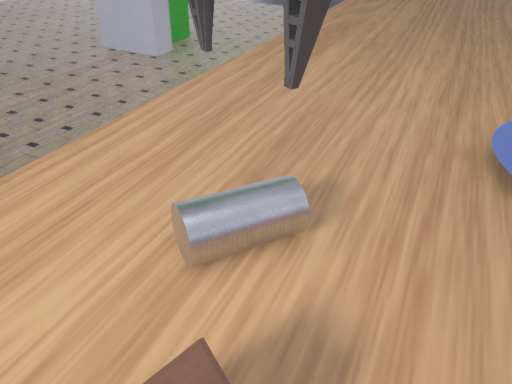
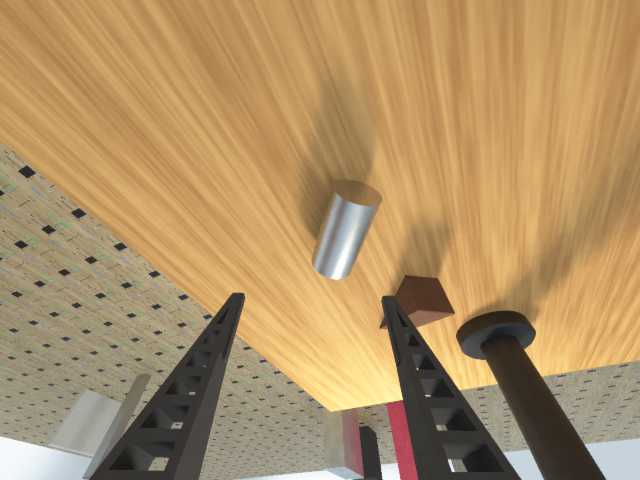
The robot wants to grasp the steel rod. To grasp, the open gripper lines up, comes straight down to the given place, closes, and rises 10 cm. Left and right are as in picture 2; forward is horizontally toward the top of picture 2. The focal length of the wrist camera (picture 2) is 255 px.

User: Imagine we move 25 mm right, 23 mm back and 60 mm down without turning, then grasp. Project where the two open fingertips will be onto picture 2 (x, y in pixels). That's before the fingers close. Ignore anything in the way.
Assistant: [300, 253] and [394, 255]

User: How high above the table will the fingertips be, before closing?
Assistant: 46 mm

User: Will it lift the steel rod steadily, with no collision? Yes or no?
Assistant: No
